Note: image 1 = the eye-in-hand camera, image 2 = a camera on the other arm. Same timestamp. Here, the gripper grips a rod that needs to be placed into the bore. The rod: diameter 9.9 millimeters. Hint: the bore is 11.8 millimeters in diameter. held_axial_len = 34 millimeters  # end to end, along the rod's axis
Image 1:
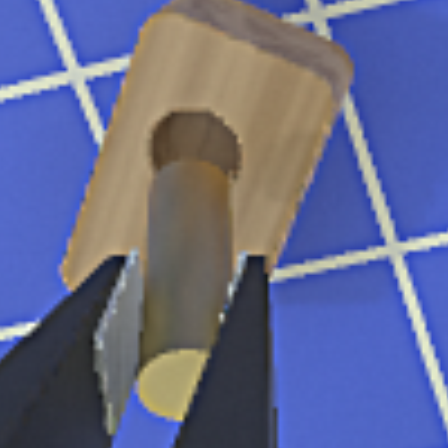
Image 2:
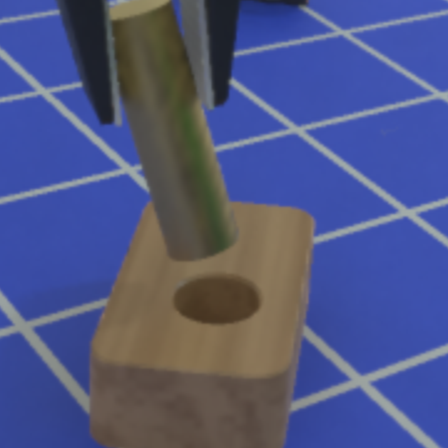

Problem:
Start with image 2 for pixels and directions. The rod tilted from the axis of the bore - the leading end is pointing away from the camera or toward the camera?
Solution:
Toward
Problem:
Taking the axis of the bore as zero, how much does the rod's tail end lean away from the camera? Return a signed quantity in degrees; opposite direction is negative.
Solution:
9
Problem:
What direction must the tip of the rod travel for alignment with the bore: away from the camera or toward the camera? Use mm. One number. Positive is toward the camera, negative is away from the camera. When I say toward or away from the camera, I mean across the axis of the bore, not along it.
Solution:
1.7
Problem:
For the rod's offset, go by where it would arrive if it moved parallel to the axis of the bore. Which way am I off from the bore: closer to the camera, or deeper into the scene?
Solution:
Deeper into the scene.
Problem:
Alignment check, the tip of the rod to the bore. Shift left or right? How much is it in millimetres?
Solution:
Right, 2.1 mm
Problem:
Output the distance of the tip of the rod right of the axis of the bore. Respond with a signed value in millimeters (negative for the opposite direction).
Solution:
-2.1
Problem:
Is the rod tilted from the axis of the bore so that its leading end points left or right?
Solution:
Right
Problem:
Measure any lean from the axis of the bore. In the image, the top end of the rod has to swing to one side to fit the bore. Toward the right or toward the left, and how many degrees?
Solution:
Toward the right, 18°
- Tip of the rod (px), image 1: (190, 192)
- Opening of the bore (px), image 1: (194, 153)
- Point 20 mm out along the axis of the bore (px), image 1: (142, 217)
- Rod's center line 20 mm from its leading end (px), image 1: (188, 297)
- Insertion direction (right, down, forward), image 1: [0.08, -0.38, 0.92]
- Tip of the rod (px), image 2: (204, 244)
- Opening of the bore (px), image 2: (216, 297)
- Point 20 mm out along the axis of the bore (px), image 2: (223, 168)
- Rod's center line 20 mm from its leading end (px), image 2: (163, 108)
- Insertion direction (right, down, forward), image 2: [-0.10, 0.90, 0.41]
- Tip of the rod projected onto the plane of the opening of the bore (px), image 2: (201, 290)
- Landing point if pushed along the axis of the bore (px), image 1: (207, 170)
